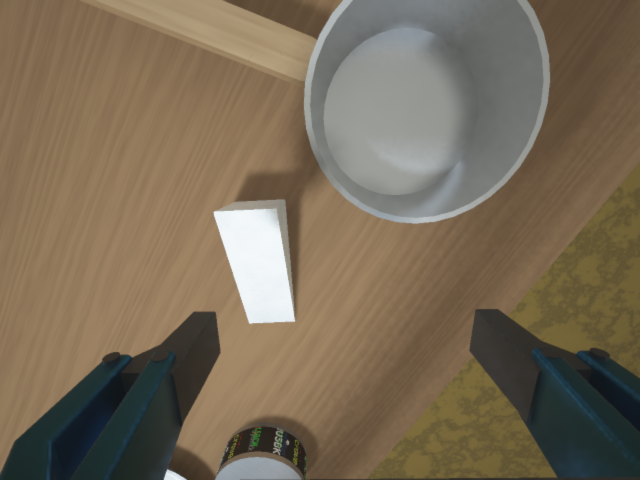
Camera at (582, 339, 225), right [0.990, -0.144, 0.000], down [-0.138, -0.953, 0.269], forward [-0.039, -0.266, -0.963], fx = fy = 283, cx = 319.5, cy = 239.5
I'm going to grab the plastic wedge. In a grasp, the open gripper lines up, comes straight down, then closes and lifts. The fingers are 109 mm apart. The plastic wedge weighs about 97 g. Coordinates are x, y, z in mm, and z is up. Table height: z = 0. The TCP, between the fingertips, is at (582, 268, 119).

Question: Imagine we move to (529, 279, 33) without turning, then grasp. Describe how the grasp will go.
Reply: It's held firmly, and lifts cleanly.
